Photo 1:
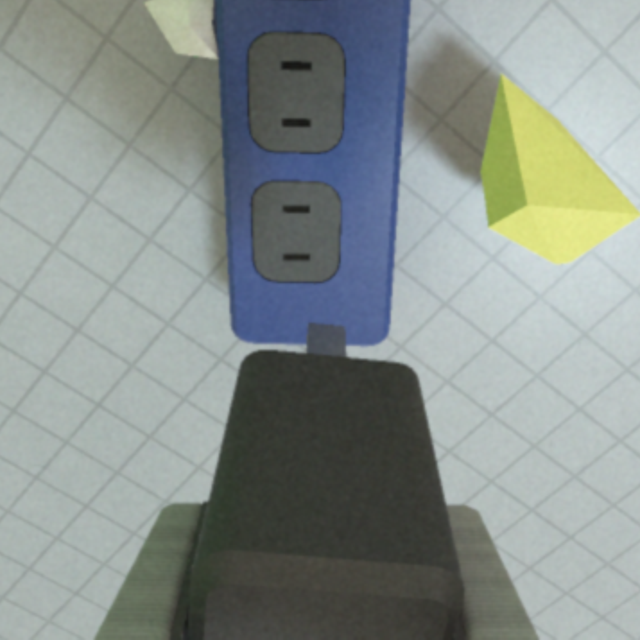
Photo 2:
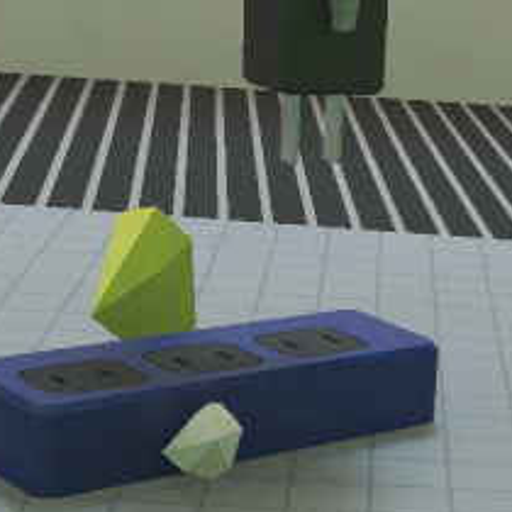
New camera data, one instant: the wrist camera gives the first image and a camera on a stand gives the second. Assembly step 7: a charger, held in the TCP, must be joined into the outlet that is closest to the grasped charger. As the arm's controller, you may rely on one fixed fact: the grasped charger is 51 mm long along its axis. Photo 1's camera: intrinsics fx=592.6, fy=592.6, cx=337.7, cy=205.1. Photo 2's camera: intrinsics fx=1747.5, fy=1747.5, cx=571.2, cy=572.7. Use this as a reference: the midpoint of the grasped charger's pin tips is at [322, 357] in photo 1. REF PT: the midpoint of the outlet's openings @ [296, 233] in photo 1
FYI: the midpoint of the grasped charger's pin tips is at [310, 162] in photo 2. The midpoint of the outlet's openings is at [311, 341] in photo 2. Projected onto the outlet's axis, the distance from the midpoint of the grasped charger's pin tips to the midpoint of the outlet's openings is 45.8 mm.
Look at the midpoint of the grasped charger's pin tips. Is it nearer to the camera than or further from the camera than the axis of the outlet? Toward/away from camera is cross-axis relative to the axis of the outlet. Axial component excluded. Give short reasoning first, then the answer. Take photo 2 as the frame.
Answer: Photo 2: leading end at [310, 162], outlet at [311, 341]
Photo 1: leading end at [322, 357], outlet at [296, 233]
Let g be the gap along the axis, d the offset away from photo 2's camera, and s the offset to the right in photo 2
s ≈ -1.8 mm
In photo 2 it looks 46.3 mm out along the axis: 0.96 g + 0.28 d = 46.3
In photo 1 it looks 8.3 mm across the axis (right is positive): 0.89 d - 0.46 s = 8.3
Solving: g = 45.8 mm, d = 8.4 mm
Final answer: further
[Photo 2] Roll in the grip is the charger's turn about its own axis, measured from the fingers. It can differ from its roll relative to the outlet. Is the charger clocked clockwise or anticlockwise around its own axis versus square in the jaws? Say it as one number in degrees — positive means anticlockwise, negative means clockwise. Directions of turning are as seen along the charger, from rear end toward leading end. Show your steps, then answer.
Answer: Across its leading end, its midline runs from [286, 163] to [334, 161]
Square in the fingers, that would run from [288, 163] to [332, 161]
So it's rolled about 6° clockwise
Final answer: -6
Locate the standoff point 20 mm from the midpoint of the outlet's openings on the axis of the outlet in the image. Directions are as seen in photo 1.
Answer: [289, 270]
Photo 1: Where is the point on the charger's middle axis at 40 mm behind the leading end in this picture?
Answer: [316, 576]
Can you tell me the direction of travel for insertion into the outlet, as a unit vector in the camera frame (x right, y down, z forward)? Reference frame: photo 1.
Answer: [0.01, -0.35, 0.94]
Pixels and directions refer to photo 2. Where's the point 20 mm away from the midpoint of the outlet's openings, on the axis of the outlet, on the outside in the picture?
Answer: [313, 268]
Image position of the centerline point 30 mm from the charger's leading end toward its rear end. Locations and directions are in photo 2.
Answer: [314, 43]
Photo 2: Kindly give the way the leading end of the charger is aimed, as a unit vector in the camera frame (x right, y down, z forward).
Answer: [-0.09, 0.92, 0.37]
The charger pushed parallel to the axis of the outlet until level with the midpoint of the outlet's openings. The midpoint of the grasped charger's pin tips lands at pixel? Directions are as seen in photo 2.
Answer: [304, 332]
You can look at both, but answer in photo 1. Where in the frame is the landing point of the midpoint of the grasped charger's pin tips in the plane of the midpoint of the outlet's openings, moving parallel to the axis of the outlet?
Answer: [327, 247]
